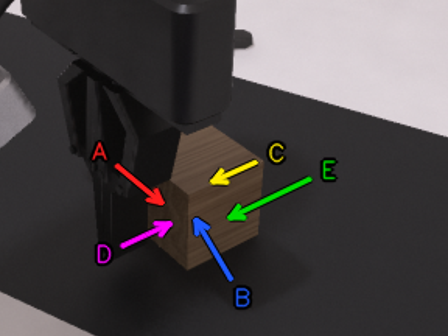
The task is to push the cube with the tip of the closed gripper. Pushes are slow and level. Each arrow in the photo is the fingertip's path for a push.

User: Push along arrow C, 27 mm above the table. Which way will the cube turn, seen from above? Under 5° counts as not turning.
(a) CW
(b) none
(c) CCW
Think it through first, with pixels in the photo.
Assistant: The push goes from (255, 162) to (212, 181).
In the photo, it goes mostly left.
The center of mass is at (196, 193). Projected to the push's height, it's at (196, 188).
The push's line passes through the center of mass.
Pushing left, through the center of mass, slides it with almost no turn.
Answer: b
